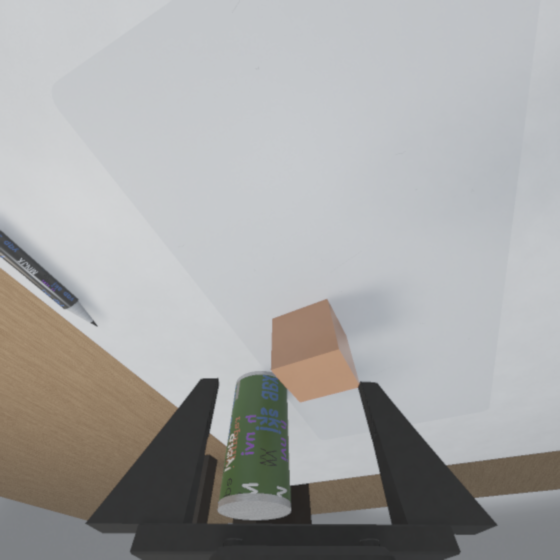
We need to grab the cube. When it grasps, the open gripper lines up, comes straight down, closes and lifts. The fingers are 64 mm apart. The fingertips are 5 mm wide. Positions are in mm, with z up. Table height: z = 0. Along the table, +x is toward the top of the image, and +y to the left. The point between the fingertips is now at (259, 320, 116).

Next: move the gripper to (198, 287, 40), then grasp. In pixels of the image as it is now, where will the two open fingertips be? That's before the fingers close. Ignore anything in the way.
(285, 338) and (361, 340)

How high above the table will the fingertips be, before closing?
40 mm

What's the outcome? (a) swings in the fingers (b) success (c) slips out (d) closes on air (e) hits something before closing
c

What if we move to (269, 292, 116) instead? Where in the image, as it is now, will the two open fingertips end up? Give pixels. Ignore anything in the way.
(280, 368) and (425, 372)

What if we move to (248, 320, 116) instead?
(222, 393) and (354, 396)

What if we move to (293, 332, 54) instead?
(208, 247) and (320, 251)

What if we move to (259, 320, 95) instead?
(226, 343) and (348, 346)

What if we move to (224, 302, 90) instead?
(264, 374) and (366, 377)

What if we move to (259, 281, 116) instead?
(303, 380) and (441, 383)

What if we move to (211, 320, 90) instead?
(237, 386) and (335, 388)

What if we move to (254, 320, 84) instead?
(231, 334) and (342, 337)
